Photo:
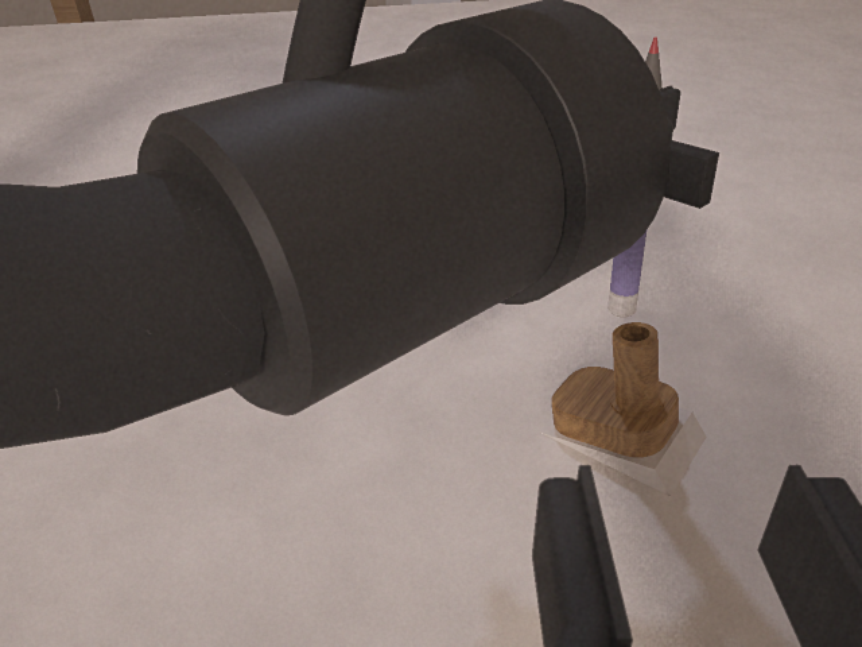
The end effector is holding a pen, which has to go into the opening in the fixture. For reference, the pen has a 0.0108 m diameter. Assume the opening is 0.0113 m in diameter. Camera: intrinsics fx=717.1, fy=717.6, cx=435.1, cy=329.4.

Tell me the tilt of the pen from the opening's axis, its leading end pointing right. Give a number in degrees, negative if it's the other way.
-8.0

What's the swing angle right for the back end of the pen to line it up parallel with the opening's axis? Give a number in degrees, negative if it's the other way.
-8.0

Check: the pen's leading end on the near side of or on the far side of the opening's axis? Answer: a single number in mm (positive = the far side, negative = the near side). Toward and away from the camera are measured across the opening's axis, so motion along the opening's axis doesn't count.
7

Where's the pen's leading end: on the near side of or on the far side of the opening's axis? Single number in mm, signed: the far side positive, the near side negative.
7

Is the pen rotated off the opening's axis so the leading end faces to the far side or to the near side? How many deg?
far side, 1.1°
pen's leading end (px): (621, 311)
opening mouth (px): (634, 333)
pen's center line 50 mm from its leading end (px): (636, 192)
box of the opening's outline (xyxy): [619, 325, 649, 341]
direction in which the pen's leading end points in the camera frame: [0.04, 0.83, 0.56]
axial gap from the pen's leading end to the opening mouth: 6 mm
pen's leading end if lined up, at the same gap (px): (634, 319)
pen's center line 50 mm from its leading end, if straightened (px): (615, 191)
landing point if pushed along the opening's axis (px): (622, 324)
